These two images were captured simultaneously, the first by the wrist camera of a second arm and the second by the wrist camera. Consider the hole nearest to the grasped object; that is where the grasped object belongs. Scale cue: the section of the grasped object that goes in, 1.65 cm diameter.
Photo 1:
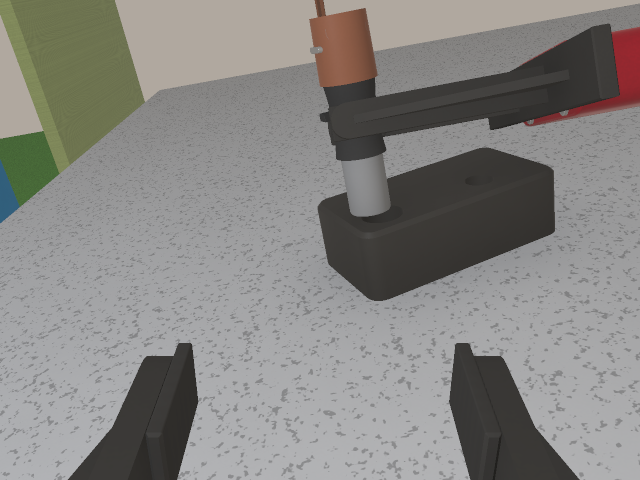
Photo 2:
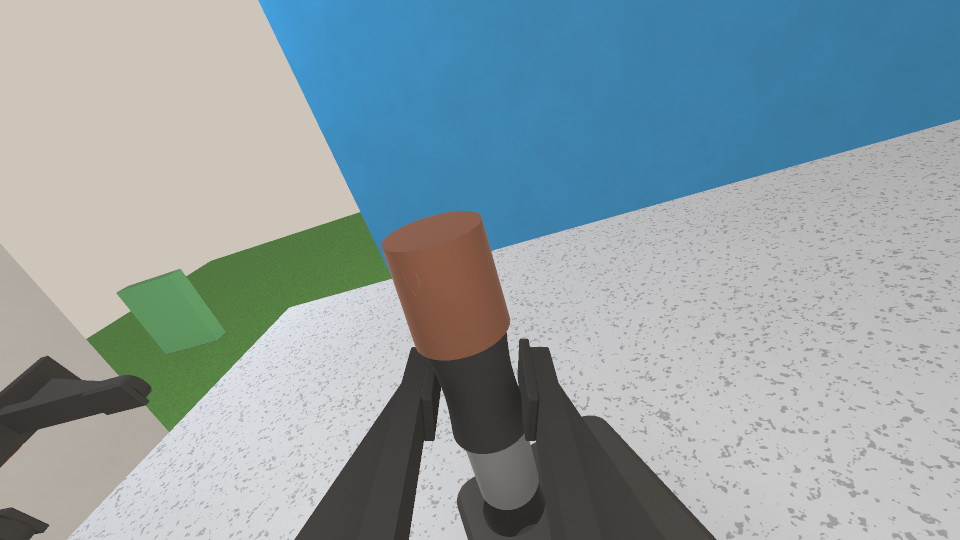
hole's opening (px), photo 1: (381, 213)
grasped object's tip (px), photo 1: (370, 209)
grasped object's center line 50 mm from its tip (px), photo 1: (349, 84)
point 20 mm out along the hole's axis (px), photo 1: (375, 167)
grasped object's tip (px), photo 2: (509, 482)
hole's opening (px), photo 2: (513, 503)
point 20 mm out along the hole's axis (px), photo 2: (490, 452)
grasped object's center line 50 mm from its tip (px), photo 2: (463, 333)
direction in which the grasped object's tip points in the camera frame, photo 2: [0.24, 0.88, 0.40]
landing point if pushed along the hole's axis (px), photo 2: (512, 489)
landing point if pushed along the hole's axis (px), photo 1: (371, 216)

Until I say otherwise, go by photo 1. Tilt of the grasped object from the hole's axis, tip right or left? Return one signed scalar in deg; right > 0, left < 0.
+1

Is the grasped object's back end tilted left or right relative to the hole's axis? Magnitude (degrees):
left, 1°

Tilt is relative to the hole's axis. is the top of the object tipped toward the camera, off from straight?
no
